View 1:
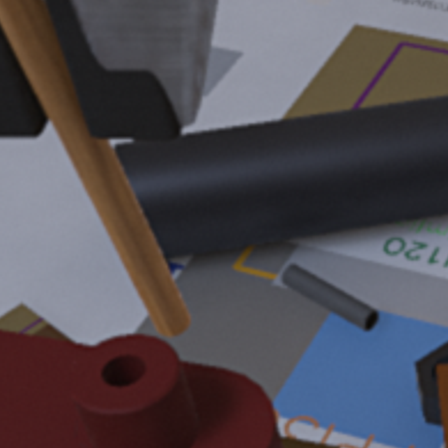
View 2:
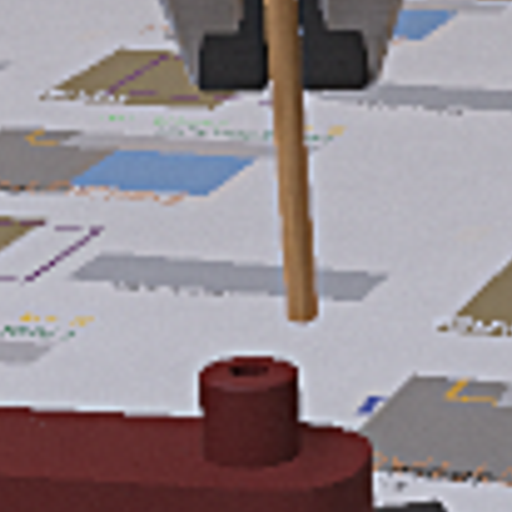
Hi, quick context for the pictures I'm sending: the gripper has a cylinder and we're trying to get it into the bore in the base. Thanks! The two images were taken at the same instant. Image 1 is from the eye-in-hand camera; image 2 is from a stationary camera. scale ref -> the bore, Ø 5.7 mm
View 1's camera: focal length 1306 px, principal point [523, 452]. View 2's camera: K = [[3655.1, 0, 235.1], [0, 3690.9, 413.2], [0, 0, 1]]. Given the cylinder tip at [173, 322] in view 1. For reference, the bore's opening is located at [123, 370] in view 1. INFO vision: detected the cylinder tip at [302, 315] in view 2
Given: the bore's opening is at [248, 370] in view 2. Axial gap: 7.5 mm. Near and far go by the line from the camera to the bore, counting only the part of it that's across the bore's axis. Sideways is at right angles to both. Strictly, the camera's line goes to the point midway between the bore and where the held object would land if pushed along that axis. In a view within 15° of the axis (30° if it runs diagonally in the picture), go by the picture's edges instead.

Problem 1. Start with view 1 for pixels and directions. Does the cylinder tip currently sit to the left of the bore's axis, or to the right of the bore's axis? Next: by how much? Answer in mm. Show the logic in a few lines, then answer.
Bottom at [173, 322], bore at [123, 370]
Gap along the axis ≈ 7.5 mm
Pushed straight in, it lands at [186, 363]
Its miss has a component of 61.4 px to the right
Scale that way ≈ 8.1 px/mm
Offset = 61.4 / 8.1 = 7.6 mm
So: Right, 7.6 mm
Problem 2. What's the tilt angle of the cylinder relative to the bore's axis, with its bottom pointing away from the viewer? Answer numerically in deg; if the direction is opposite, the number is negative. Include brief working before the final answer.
Bottom at [173, 322]
30 mm back along its center line: [91, 152]
If it were straight, that would be at [109, 119]
The difference has a component of 24.4 px toward the viewer
At about 5.67 px/mm, that's 24.4 / 5.67 = 4.3 mm
Its top leans asin(4.3 / 30) = 8° that way, so its bottom points away from the viewer
So: +8
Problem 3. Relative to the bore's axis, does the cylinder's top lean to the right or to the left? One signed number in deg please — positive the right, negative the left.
-6
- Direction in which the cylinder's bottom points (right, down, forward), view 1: [0.05, 0.50, 0.87]
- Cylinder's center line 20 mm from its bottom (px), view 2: [293, 185]
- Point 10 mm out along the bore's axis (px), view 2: [246, 302]
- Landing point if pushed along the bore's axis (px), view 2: [304, 366]
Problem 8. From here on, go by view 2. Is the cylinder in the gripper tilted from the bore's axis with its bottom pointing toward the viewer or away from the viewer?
Away
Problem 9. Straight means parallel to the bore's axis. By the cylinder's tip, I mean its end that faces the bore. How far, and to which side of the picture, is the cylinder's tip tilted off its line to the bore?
2° to the right
